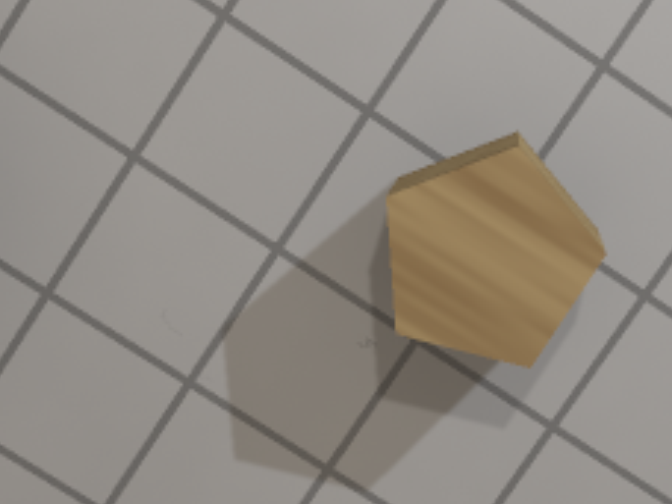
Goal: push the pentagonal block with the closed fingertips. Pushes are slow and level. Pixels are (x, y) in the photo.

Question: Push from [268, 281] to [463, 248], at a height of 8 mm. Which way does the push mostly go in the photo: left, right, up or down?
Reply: right

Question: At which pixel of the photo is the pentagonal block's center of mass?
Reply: [488, 247]

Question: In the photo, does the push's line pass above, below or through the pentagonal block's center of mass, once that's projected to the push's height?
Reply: Through it

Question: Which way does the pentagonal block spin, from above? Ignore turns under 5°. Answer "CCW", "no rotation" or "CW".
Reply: no rotation
